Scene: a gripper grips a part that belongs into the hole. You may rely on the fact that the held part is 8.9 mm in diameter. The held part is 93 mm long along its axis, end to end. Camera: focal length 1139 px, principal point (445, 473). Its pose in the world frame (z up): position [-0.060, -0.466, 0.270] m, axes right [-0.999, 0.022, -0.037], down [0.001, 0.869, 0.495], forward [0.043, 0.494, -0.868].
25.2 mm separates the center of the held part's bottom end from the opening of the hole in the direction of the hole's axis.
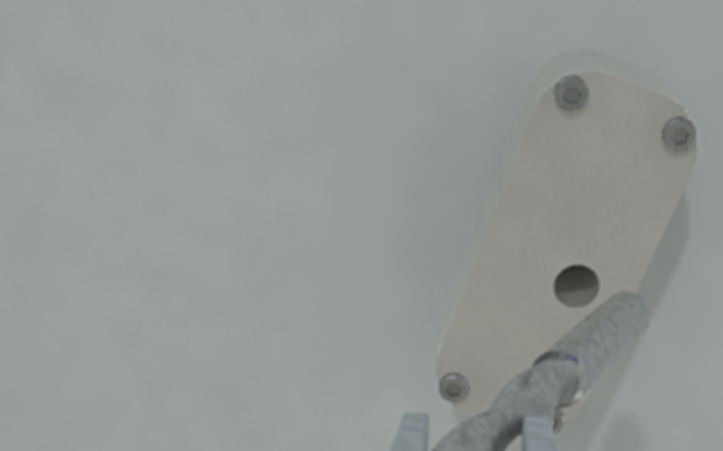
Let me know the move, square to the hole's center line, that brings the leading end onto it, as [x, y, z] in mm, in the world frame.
[7.4, 4.0, 0.0]
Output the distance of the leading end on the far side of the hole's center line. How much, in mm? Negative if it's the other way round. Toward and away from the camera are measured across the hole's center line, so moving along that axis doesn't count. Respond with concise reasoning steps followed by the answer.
Leading end at (627, 314), hole at (576, 286)
Gap along the axis ≈ 25.2 mm
Pushed straight in, it lands at (614, 267)
Its miss has a component of 9.6 px nearer to the camera
Scale that way ≈ 4.74 px/mm
Offset = 9.6 / 4.74 = 2.0 mm
So: -2.0
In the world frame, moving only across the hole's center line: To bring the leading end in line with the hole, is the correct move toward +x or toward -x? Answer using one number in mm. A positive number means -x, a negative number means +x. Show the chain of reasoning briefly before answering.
Move to the right ≈ -8.1 mm, along [-0.97, -0.25, 0.00]
Move further from the camera ≈ 2.0 mm, along [-0.25, 0.97, 0.00]
x: -8.1 × -0.97 + 2.0 × -0.25 = 7.4 mm
So: -7.4
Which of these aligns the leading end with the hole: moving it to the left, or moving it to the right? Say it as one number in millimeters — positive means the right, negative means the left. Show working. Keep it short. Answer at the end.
Leading end at (627, 314), hole at (576, 286)
Gap along the axis ≈ 25.2 mm
Pushed straight in, it lands at (614, 267)
Its miss has a component of 41.4 px to the right
Scale that way ≈ 5.08 px/mm
Offset = 41.4 / 5.08 = 8.1 mm
So: -8.1
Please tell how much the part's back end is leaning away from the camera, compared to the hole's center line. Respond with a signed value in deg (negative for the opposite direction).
-12
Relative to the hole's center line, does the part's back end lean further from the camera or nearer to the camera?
nearer
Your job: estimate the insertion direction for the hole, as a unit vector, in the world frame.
[0.00, 0.00, -1.00]
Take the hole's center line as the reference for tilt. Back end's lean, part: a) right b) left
b
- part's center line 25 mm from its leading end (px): (587, 351)
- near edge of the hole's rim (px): (571, 265)
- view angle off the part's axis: 20°
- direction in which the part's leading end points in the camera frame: [0.39, -0.36, 0.85]
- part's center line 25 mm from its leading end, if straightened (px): (643, 372)
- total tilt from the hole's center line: 22°
